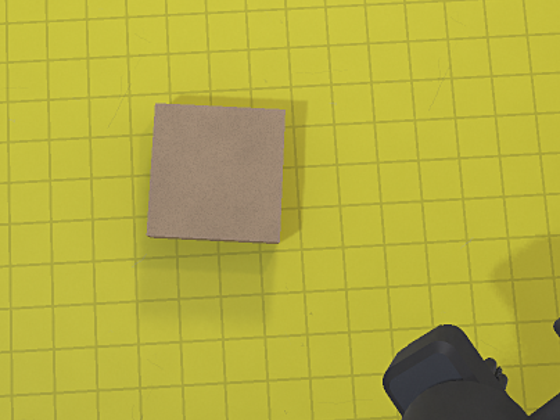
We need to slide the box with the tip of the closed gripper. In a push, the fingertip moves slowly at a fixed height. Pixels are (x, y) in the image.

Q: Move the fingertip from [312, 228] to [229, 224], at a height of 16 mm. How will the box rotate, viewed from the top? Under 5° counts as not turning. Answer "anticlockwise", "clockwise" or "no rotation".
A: clockwise
